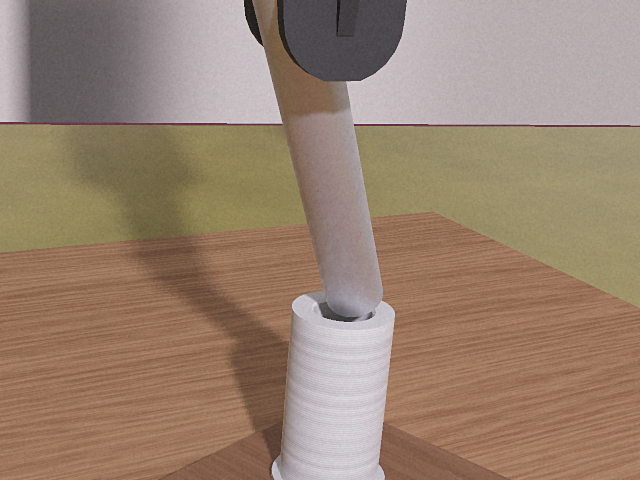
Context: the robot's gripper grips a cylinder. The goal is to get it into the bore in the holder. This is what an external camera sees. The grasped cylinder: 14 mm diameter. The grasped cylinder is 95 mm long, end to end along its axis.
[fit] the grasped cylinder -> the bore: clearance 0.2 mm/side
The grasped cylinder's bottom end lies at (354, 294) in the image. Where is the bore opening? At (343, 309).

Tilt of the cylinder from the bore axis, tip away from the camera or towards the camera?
away

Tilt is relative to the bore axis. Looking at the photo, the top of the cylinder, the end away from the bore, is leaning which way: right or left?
left

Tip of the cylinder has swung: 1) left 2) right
2

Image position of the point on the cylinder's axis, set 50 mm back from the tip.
(322, 143)

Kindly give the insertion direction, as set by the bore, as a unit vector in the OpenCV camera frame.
[-0.08, 0.95, 0.31]

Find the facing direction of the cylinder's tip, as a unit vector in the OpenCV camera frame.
[0.16, 0.66, 0.74]

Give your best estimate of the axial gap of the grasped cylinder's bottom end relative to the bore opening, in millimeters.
4.0 mm

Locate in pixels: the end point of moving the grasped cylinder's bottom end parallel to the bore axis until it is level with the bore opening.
(352, 309)
